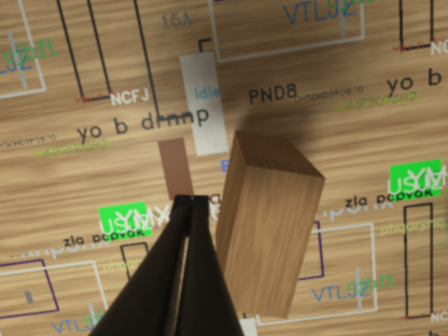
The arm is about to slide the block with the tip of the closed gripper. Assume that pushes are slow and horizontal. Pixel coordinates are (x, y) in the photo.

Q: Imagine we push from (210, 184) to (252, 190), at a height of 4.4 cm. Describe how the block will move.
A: It slides, and turns clockwise by about 20° (seen from above).
